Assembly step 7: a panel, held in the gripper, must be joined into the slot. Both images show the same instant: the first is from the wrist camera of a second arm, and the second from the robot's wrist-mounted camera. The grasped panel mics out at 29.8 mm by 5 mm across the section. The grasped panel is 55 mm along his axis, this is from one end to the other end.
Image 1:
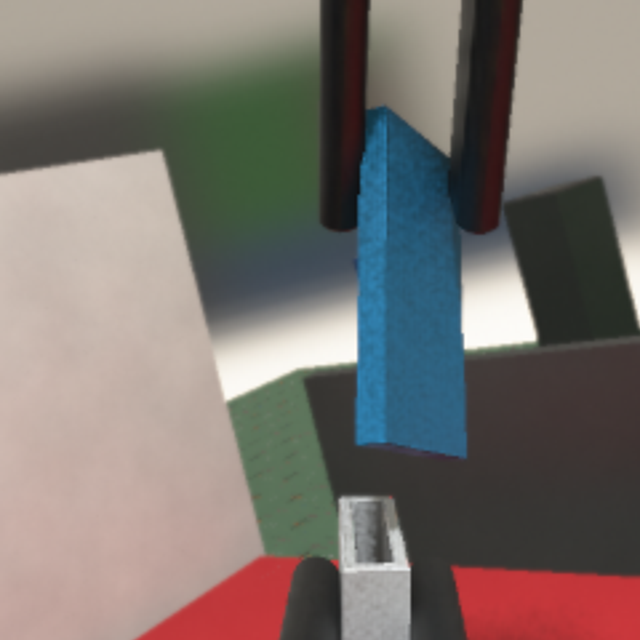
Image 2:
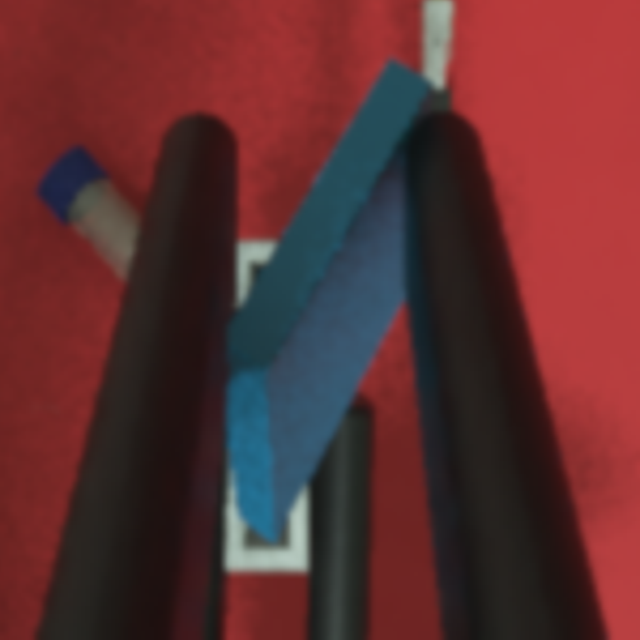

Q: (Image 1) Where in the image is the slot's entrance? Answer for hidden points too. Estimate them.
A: (370, 528)
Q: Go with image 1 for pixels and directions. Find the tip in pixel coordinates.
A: (415, 452)
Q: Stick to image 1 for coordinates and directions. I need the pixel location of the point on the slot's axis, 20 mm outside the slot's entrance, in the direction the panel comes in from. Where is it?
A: (370, 401)
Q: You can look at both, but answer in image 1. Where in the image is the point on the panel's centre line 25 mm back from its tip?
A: (414, 300)
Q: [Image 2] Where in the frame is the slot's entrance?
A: (268, 397)
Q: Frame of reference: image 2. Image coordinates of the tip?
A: (326, 399)
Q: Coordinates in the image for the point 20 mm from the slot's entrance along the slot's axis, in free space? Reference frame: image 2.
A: (260, 406)
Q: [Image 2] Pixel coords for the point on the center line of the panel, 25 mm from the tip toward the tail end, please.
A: (328, 321)
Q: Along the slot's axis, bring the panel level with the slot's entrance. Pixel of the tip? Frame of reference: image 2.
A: (327, 395)
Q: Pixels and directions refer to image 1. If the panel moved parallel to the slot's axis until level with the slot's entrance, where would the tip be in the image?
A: (415, 527)
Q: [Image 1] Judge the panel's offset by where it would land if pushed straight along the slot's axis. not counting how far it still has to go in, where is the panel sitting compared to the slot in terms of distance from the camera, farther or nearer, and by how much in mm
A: farther, 1 mm
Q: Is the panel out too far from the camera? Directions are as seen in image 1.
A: Yes
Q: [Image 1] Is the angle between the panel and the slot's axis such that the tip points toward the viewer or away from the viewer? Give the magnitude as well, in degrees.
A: 19° toward
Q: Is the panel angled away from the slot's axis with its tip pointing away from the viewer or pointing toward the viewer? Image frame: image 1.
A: Toward
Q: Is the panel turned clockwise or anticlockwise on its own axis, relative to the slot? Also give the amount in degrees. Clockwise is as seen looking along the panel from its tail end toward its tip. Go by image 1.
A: 32° clockwise
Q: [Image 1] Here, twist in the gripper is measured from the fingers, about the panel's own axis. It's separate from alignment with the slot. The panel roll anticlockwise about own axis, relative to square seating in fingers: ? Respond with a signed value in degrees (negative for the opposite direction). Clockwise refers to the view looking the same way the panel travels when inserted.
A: -31
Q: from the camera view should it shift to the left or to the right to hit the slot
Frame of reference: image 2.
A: to the left
